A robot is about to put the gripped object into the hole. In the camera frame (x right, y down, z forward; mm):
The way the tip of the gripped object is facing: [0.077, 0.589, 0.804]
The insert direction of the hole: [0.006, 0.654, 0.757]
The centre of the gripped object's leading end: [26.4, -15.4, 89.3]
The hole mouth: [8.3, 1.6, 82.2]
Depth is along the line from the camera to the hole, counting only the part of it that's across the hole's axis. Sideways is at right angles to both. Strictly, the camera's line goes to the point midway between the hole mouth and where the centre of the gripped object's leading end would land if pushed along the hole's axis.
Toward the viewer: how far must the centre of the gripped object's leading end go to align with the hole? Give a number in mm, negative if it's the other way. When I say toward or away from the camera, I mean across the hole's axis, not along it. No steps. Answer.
22

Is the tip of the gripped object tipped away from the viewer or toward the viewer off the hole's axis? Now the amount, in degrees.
away, 6°

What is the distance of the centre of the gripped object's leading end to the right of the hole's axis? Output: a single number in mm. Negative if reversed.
13
